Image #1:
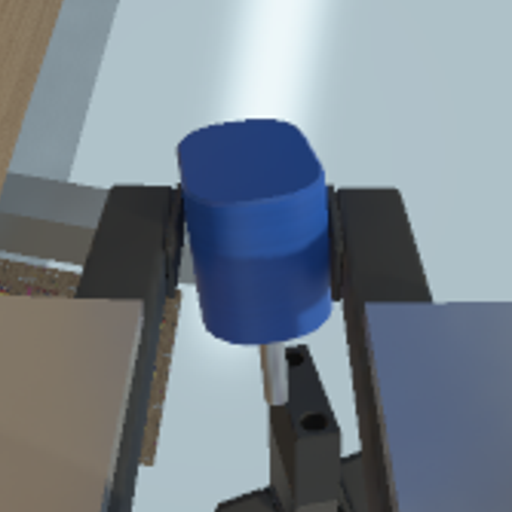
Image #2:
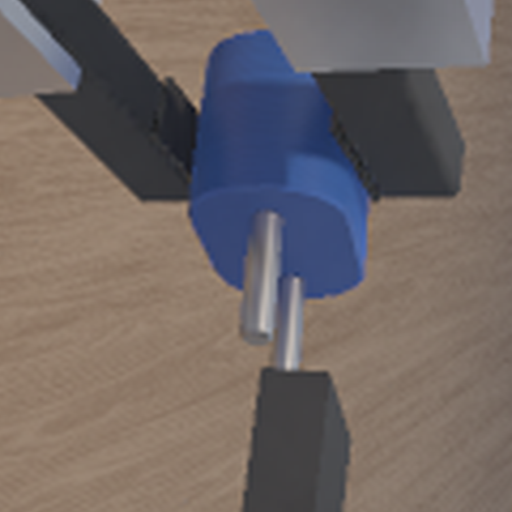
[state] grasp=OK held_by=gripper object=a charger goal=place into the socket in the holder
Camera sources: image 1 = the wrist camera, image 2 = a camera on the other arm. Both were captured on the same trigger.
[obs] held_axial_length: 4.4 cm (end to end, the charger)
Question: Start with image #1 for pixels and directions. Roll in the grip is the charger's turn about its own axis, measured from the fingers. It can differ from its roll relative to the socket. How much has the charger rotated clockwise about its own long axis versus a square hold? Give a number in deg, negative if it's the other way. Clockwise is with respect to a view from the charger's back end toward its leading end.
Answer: -9
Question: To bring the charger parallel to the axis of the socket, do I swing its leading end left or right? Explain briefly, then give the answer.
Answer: Leading end at [268, 367]
30 mm back along its center line: [254, 230]
If it were straight, that would be at [264, 232]
The difference has a component of 10.7 px left
At about 5.91 px/mm, that's 10.7 / 5.91 = 1.8 mm
Its back end leans asin(1.8 / 30) = 3° that way, so its leading end points right
So: left
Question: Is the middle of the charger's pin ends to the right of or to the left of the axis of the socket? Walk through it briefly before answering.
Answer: Leading end at [268, 367], socket at [302, 388]
Gap along the axis ≈ 5.0 mm
Pushed straight in, it lands at [268, 387]
Its miss has a component of 33.7 px left
Scale that way ≈ 5.23 px/mm
Offset = 33.7 / 5.23 = 6.4 mm
So: left
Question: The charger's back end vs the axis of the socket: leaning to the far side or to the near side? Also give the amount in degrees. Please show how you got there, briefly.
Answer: Leading end at [268, 367]
30 mm back along its center line: [254, 230]
If it were straight, that would be at [264, 232]
The difference has a component of 2.1 px to the far side
At about 3.0 px/mm, that's 2.1 / 3.0 = 0.7 mm
Its back end leans asin(0.7 / 30) = 1° that way, so its leading end points to the near side
So: far side, 1°
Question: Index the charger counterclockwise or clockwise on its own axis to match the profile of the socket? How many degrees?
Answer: counterclockwise, 2°
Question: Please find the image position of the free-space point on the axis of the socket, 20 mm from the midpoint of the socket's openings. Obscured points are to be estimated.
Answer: [302, 304]
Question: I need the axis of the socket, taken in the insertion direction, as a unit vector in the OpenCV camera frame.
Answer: [0.04, 0.90, 0.42]
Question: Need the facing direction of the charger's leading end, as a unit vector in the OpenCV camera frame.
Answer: [0.10, 0.91, 0.40]
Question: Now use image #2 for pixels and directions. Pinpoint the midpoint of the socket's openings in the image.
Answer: [310, 404]
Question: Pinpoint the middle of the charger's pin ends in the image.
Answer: [269, 368]
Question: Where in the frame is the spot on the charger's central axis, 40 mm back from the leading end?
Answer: [290, 117]
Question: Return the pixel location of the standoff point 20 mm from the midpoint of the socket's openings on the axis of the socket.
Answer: [327, 263]
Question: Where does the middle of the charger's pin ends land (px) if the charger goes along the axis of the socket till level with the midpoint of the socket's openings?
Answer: [264, 404]
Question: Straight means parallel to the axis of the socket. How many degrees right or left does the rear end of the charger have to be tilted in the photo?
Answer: 3° right.
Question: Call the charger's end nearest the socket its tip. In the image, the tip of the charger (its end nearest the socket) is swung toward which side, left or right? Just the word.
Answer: right
